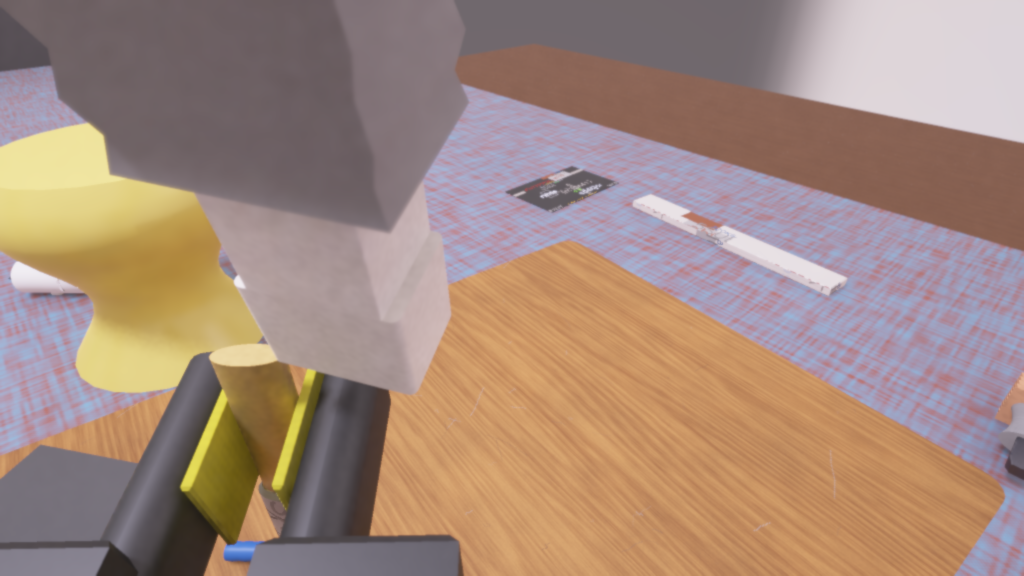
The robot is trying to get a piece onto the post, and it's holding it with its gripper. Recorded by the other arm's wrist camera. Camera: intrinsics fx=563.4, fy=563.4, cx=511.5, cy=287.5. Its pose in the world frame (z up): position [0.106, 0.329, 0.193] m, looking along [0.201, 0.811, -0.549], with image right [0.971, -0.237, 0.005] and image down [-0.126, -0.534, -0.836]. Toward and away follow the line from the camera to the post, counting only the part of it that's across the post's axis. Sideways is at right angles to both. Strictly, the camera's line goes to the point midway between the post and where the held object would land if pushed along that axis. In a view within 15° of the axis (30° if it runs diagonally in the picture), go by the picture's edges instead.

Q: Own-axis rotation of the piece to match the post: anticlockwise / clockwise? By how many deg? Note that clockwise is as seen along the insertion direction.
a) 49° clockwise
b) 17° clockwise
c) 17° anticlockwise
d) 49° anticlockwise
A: c
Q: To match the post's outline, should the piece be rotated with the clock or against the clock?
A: against
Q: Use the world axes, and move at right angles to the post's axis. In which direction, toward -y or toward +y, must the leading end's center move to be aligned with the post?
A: +y
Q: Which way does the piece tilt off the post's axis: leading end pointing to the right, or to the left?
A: Right
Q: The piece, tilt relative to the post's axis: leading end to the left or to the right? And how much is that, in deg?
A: Right, 6°
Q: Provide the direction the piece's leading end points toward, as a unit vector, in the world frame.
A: [0.06, 0.27, -0.96]
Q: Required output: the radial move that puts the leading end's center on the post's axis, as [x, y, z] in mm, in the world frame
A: [-12.4, 1.9, -0.1]
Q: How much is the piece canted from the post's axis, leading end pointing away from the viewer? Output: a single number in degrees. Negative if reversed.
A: 12
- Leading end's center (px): (367, 336)
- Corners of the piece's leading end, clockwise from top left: (325, 283), (453, 312), (415, 398), (274, 361)
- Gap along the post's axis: 1.7 mm
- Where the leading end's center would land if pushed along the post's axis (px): (369, 348)
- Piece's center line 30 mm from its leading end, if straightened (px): (306, 22)
